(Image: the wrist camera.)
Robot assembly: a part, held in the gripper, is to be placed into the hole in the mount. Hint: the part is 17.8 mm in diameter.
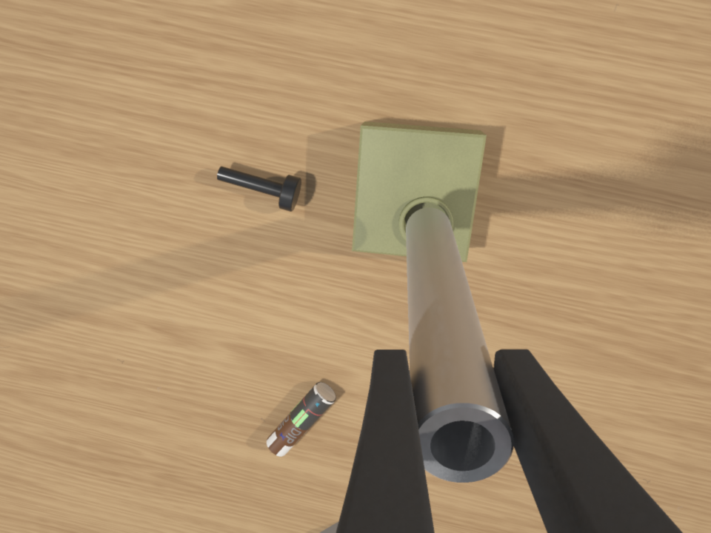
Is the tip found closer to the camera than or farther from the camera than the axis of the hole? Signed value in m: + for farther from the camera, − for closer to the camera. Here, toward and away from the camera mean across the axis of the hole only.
-0.005
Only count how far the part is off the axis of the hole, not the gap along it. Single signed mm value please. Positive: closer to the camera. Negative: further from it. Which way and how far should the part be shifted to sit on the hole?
-5
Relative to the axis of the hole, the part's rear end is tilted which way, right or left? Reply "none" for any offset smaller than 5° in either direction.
none
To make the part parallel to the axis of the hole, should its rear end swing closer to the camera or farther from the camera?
Closer
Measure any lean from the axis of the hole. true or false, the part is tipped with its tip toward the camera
true
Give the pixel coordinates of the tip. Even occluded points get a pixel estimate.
(428, 229)
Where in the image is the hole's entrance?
(425, 224)
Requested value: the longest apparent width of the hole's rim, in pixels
45
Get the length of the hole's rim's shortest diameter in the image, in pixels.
42
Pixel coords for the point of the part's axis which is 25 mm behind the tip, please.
(431, 251)
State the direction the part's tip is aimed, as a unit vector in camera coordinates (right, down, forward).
[0.09, -0.38, 0.92]
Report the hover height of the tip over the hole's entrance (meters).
0.024
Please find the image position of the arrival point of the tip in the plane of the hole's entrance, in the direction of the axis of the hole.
(426, 213)
